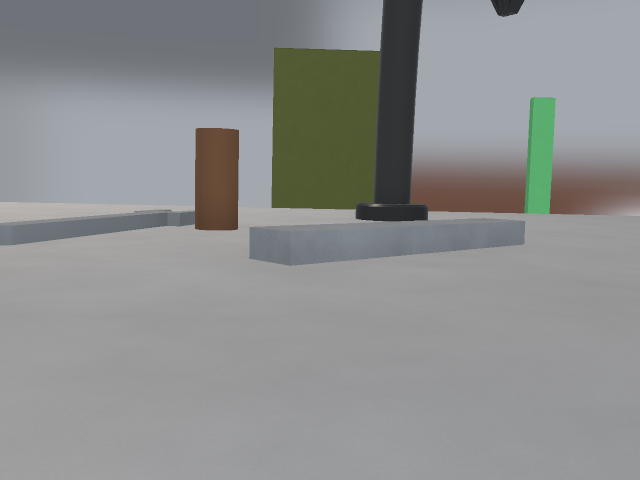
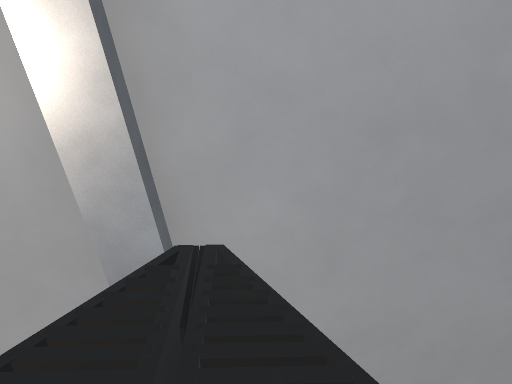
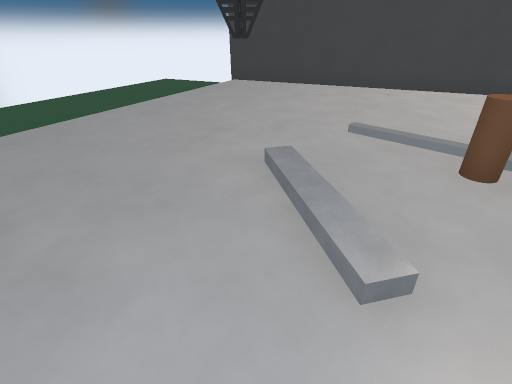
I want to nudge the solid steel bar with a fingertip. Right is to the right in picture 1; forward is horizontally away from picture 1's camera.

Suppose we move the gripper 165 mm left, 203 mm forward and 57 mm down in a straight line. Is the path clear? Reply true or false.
true
